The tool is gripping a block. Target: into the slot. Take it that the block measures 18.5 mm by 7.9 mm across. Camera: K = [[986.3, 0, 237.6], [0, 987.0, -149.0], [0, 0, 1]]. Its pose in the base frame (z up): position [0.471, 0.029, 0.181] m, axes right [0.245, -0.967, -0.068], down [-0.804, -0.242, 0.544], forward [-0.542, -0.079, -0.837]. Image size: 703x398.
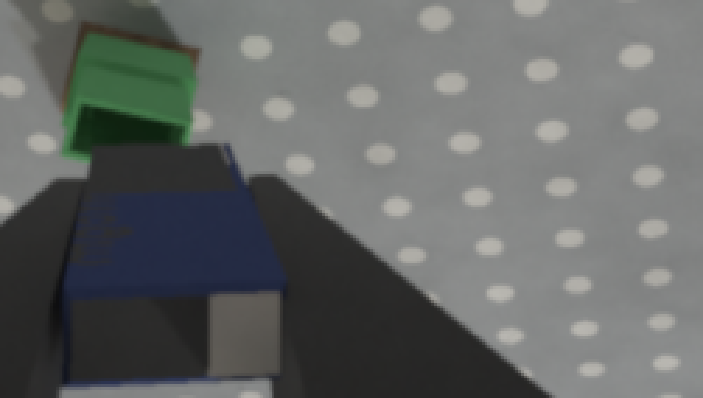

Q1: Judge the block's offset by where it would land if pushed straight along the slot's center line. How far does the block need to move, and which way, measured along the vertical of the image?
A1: 5 mm toward the bottom

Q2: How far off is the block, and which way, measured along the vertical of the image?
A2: 5 mm toward the top

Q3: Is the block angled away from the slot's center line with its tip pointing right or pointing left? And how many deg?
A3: 0°

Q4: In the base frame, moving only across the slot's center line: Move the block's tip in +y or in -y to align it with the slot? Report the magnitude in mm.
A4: +y, 4 mm

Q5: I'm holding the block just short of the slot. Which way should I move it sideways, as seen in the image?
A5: Left.

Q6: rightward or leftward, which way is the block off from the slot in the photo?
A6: rightward

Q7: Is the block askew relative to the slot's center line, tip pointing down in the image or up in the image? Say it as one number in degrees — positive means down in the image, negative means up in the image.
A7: 1

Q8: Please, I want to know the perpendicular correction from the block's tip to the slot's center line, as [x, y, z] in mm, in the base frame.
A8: [-5.1, 3.8, 3.9]

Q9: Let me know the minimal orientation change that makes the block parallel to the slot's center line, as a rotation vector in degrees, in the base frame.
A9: [0, -1, 0]

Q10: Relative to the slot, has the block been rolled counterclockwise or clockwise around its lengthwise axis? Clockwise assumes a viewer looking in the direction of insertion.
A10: Counterclockwise

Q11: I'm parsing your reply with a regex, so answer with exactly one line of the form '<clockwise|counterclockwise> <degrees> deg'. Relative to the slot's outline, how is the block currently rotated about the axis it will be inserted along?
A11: counterclockwise 13 deg

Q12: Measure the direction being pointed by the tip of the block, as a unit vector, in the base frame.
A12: [-0.62, 0.00, -0.78]

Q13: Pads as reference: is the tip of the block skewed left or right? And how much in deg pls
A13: Left, 2°
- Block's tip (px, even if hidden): x=161, y=172
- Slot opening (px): x=127, y=138
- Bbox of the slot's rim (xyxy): [68, 102, 185, 174]
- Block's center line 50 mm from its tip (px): x=174, y=315
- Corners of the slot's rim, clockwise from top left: x=80, y=102, x=185, y=126, x=174, y=174, x=68, y=151
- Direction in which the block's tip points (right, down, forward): [-0.10, 0.08, 0.99]
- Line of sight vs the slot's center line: 13°
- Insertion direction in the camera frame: [-0.10, 0.06, 0.99]

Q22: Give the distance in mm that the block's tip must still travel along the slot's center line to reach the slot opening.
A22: Hard to tell when looking along the axis: about 30 to 50 mm. A side view would help.
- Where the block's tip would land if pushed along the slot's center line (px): x=156, y=108
